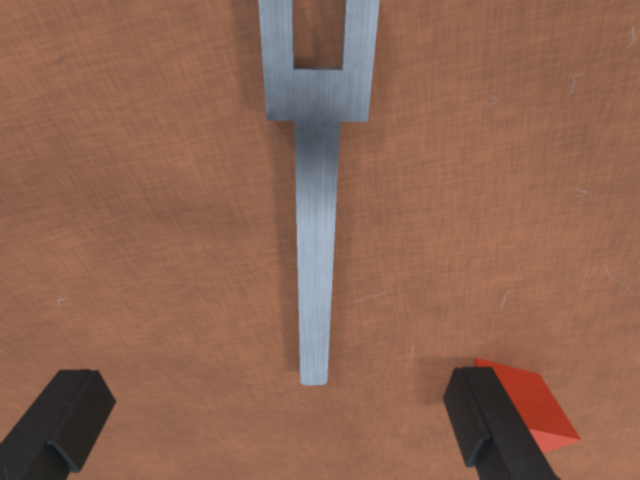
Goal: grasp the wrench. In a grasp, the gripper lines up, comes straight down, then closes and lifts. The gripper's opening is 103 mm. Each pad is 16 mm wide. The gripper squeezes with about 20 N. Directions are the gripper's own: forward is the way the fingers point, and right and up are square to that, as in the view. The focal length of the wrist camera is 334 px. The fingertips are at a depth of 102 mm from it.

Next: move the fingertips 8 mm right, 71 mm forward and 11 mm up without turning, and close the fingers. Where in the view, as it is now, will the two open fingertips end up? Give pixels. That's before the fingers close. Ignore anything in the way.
[196, 230] and [417, 230]

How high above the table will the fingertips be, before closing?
5 mm

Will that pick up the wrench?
Yes

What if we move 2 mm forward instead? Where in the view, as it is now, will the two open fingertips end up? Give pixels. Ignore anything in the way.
[111, 380] and [445, 378]

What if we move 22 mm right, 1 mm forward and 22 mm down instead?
[197, 419] and [494, 416]

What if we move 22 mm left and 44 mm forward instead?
[109, 287] and [359, 287]

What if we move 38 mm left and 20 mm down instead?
[13, 421] and [323, 418]

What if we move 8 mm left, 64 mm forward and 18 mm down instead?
[170, 286] and [379, 286]

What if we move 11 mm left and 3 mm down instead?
[74, 391] and [409, 388]

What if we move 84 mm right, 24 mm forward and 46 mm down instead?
[363, 395] and [591, 393]

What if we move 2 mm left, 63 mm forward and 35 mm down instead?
[190, 313] and [388, 313]
